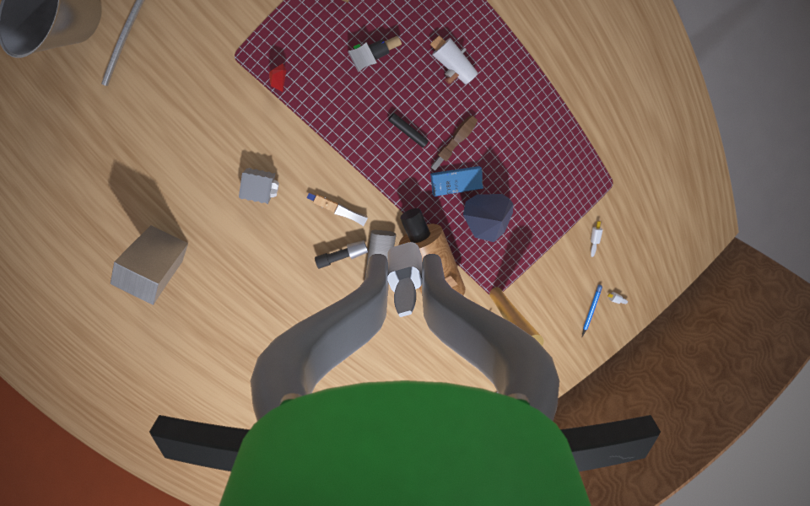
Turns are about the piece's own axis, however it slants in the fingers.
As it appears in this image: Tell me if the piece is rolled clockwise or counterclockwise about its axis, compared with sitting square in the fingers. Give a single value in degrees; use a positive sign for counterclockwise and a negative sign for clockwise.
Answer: +18

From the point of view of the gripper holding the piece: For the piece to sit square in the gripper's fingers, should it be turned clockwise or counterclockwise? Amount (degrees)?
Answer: 18° clockwise

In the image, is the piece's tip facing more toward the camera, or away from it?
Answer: away
